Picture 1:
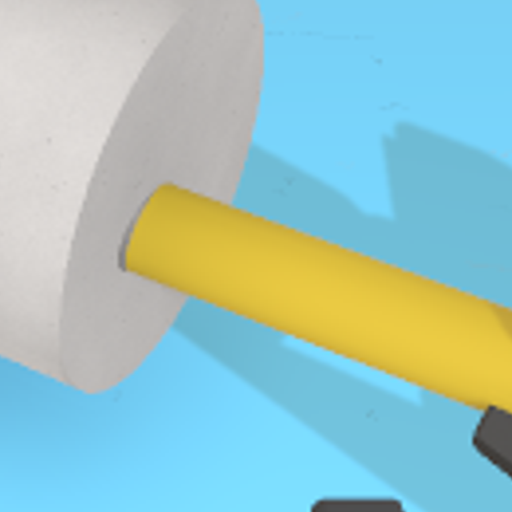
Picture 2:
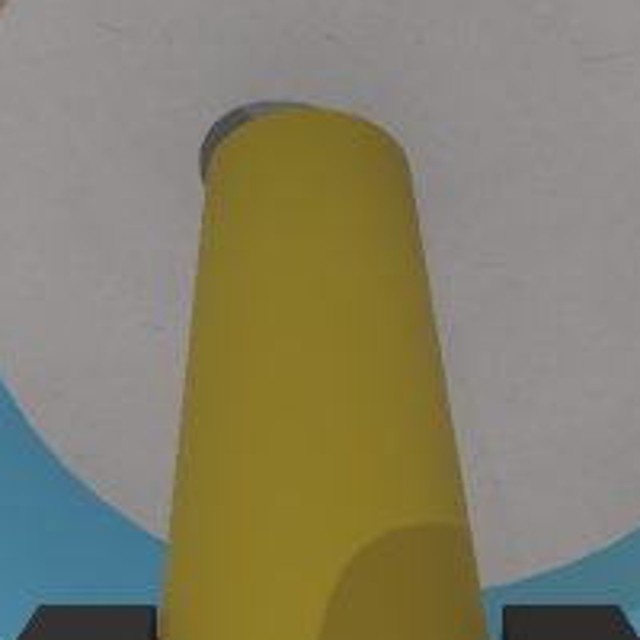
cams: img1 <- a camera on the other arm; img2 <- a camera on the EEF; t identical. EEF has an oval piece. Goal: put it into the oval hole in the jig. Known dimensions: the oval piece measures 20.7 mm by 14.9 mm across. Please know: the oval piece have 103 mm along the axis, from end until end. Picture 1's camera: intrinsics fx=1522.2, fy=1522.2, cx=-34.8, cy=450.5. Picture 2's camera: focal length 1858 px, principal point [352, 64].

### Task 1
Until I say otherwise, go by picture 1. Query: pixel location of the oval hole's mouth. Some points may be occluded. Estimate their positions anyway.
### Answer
[143, 229]

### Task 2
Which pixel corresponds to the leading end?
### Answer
[148, 226]

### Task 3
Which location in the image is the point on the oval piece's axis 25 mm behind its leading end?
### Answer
[255, 267]

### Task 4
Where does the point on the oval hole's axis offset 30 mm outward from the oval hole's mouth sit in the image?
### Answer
[272, 279]

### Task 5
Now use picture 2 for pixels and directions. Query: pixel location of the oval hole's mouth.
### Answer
[302, 182]

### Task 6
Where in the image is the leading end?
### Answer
[308, 177]

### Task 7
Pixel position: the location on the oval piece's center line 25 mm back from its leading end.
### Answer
[311, 283]

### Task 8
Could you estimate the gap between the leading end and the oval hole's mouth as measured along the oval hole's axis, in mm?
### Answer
1.1

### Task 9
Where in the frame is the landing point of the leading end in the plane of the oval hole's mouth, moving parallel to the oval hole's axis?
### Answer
[308, 173]

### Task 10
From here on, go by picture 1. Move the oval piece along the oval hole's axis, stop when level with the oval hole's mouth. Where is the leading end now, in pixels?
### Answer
[143, 225]

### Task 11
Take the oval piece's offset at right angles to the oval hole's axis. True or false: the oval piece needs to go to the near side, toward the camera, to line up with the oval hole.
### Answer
False

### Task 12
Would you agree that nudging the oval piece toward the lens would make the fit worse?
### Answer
Yes

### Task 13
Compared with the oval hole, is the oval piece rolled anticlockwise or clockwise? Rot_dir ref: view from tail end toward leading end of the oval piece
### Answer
Anticlockwise

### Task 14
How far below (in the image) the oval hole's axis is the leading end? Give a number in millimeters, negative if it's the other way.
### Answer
-0.9

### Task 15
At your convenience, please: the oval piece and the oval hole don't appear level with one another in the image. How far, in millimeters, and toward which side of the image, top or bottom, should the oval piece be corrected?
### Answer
Toward the bottom, 0.9 mm
